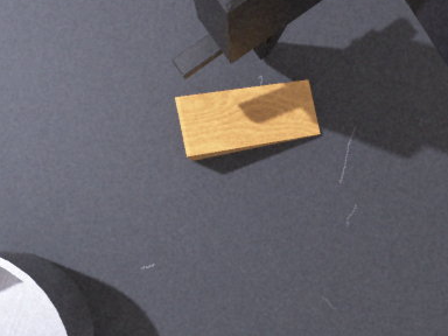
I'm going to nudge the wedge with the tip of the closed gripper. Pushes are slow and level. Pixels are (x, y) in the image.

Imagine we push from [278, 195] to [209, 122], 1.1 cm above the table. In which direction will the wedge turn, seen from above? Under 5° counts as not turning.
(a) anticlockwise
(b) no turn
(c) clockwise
c
